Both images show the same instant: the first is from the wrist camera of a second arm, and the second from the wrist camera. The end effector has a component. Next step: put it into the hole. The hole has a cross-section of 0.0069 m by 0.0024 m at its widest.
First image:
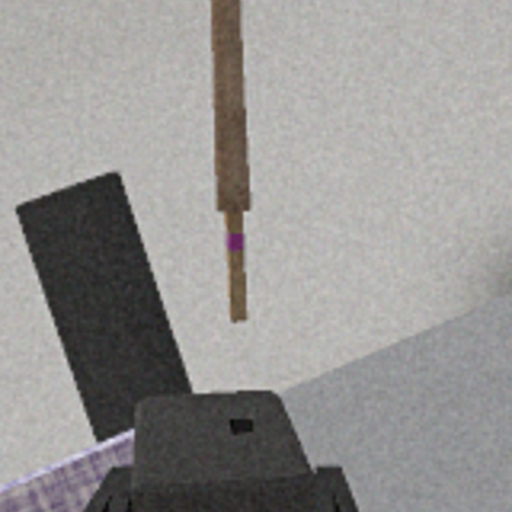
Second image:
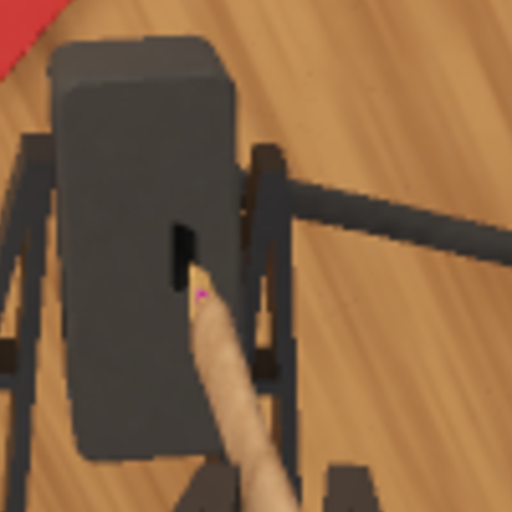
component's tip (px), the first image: (238, 317)
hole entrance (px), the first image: (241, 425)
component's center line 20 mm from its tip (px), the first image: (230, 120)
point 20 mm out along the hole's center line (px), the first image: (233, 233)
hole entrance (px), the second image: (184, 256)
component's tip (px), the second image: (198, 296)
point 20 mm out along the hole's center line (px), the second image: (209, 328)
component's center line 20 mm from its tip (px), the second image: (226, 378)
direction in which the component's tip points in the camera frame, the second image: [-0.20, -0.37, 0.91]
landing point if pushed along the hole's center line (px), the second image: (185, 257)
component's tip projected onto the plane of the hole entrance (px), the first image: (242, 426)
